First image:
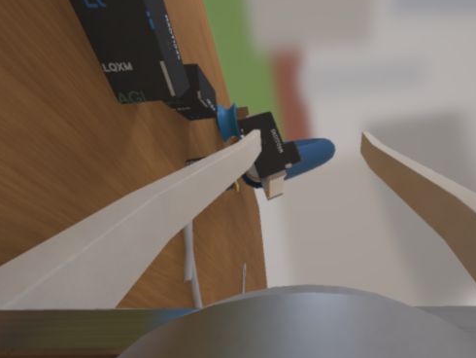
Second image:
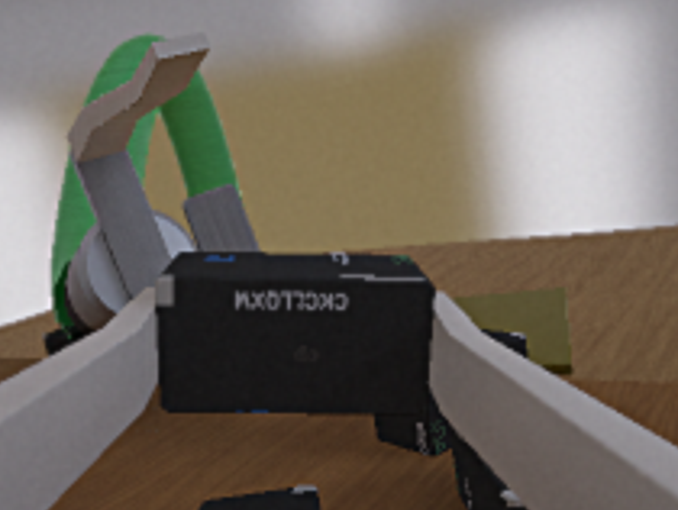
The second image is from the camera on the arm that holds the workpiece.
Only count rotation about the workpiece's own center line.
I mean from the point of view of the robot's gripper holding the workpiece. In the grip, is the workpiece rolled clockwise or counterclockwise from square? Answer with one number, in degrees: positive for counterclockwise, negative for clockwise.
0.0
